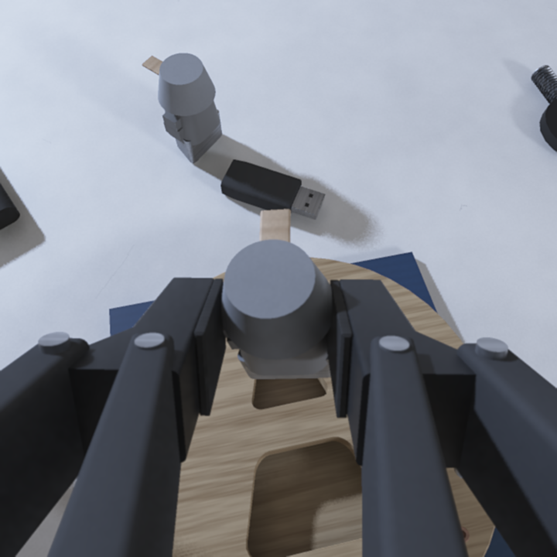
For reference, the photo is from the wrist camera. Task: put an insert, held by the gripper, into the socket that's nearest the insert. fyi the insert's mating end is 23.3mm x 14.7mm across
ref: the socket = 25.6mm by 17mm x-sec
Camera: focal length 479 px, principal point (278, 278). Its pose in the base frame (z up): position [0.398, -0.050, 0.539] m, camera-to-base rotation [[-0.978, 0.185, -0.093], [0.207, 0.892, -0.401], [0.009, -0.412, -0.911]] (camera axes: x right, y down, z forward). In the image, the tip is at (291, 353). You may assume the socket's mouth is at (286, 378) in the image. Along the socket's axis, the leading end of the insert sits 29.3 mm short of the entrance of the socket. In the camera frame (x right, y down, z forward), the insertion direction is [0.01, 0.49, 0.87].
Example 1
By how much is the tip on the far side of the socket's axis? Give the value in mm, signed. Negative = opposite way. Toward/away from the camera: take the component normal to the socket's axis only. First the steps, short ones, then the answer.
Tip at (291, 353), socket at (286, 378)
Gap along the axis ≈ 29.3 mm
Pushed straight in, it lands at (289, 384)
Its miss has a component of 6.6 px nearer to the camera
Scale that way ≈ 2.95 px/mm
Offset = 6.6 / 2.95 = 2.2 mm
So: -2.2

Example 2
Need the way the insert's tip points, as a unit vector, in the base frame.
[-0.11, 0.09, -0.99]

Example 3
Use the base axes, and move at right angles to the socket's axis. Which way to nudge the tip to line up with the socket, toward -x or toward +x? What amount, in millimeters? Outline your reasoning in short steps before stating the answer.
Move to the right ≈ -1.2 mm, along [-0.97, 0.24, 0.02]
Move further from the camera ≈ 2.2 mm, along [-0.24, -0.97, -0.09]
x: -1.2 × -0.97 + 2.2 × -0.24 = 0.6 mm
So: 0.6 mm +x

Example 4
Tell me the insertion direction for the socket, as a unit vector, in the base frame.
[0.00, 0.09, -1.00]

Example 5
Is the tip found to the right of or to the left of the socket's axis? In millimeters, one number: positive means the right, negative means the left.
+1.2

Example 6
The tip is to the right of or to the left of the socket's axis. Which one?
Right

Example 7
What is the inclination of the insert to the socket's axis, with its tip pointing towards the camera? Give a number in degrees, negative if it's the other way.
-1

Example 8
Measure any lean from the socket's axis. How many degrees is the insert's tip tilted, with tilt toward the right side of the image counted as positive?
6°

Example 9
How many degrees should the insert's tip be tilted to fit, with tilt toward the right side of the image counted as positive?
-6°

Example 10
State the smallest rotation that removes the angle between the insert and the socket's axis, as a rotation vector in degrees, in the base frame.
[0, -6, -1]

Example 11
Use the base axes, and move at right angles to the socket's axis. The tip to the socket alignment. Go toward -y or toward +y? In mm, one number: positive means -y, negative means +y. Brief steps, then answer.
Move to the right ≈ -1.2 mm, along [-0.97, 0.24, 0.02]
Move further from the camera ≈ 2.2 mm, along [-0.24, -0.97, -0.09]
y: -1.2 × 0.24 + 2.2 × -0.97 = -2.4 mm
So: +2.4

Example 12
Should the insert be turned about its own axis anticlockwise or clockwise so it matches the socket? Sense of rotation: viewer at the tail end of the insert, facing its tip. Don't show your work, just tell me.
Anticlockwise

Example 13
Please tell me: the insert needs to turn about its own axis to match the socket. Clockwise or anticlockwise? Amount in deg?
13 deg anticlockwise
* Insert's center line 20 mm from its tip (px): (283, 325)
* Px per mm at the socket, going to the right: 3.0
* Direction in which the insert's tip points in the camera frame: [0.12, 0.47, 0.88]
